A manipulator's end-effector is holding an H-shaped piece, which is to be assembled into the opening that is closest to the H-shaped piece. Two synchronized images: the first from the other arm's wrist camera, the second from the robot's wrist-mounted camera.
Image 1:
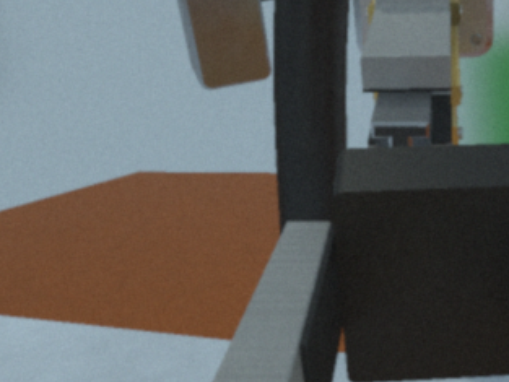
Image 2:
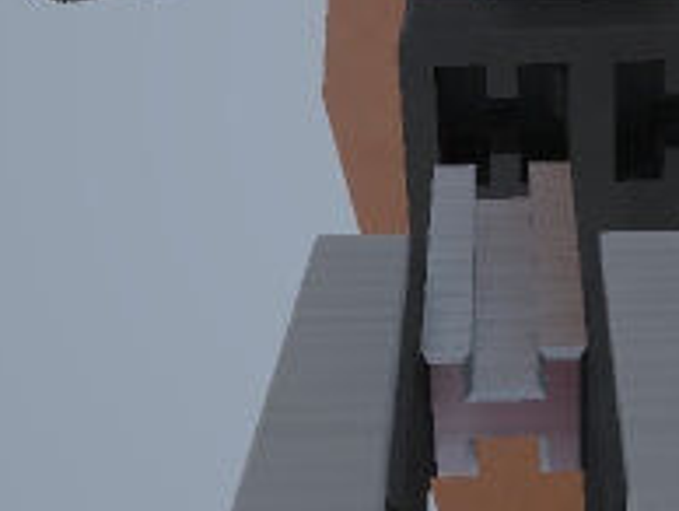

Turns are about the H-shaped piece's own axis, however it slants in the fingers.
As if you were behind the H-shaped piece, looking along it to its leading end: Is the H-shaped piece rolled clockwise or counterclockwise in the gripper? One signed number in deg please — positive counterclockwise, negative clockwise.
+1

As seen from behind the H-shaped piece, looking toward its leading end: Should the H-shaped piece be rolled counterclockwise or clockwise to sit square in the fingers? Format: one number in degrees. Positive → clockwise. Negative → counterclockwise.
+1
